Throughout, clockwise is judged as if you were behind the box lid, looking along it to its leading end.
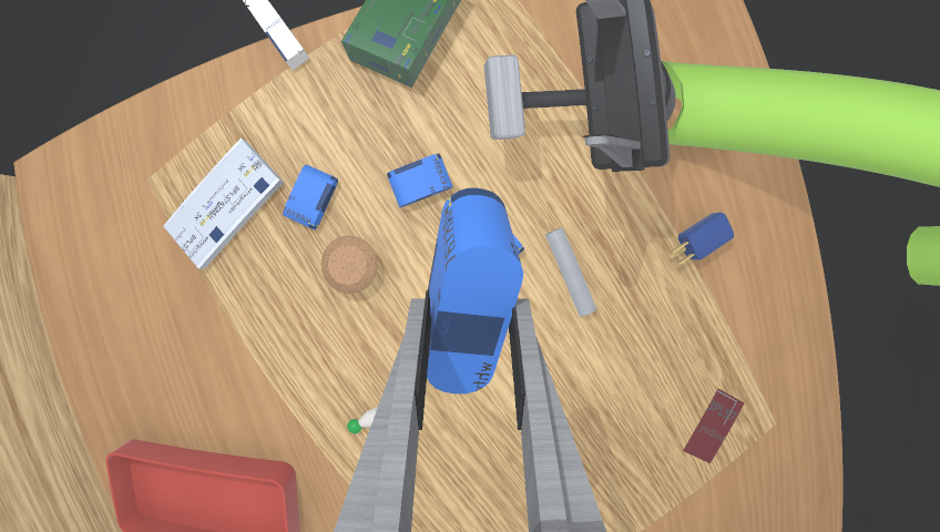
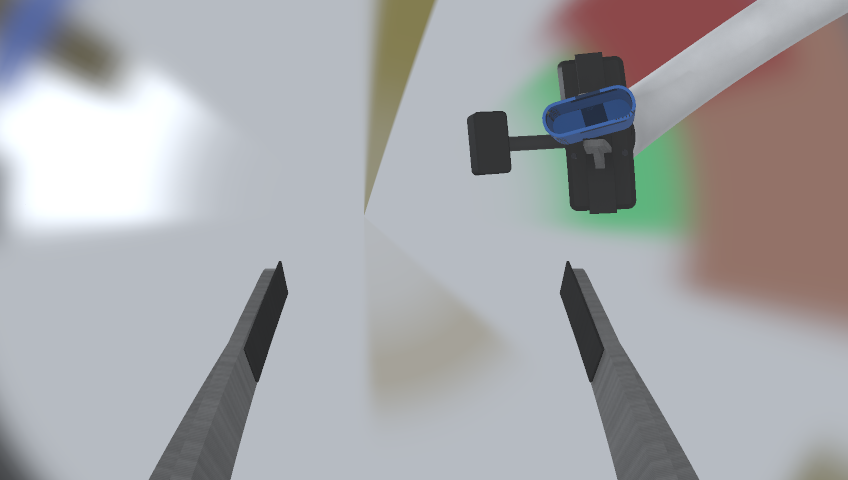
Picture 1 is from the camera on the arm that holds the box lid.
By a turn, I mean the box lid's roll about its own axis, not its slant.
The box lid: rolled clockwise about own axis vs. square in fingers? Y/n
yes
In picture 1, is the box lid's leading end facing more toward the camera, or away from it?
away
